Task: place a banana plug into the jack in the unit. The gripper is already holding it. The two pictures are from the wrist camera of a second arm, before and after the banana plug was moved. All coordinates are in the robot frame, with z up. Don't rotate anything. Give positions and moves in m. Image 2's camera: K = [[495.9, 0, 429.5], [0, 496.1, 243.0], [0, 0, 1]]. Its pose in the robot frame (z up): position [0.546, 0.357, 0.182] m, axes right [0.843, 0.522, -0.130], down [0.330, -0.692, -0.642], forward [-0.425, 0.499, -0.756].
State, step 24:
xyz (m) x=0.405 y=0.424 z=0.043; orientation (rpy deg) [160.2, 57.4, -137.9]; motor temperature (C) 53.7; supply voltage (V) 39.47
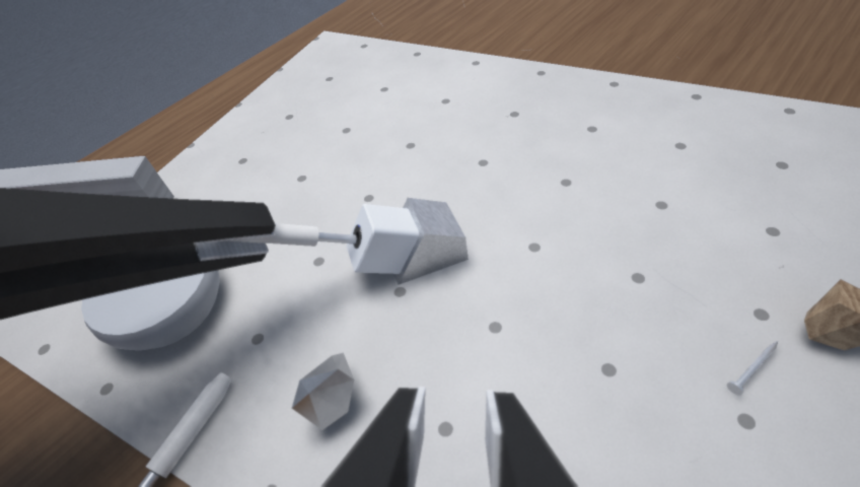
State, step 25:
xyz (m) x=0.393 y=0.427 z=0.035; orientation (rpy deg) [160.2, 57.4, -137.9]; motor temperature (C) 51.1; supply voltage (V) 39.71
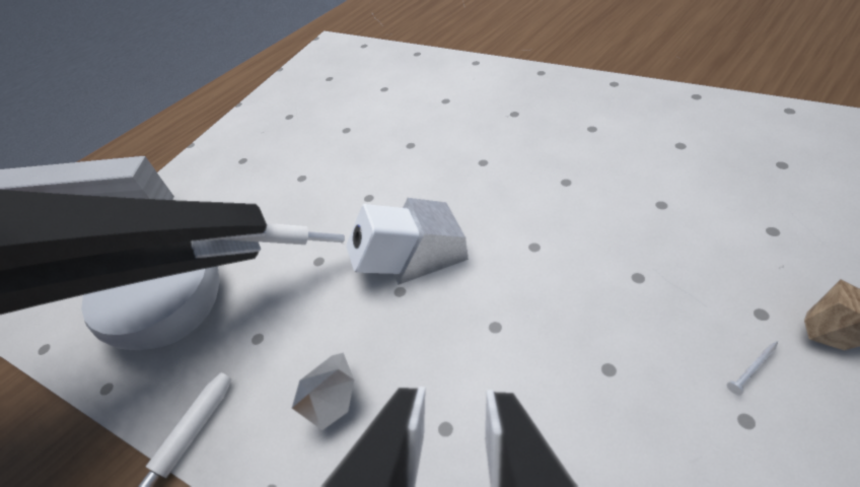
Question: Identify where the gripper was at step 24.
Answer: x=0.405 y=0.424 z=0.043

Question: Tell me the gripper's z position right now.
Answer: 0.035 m
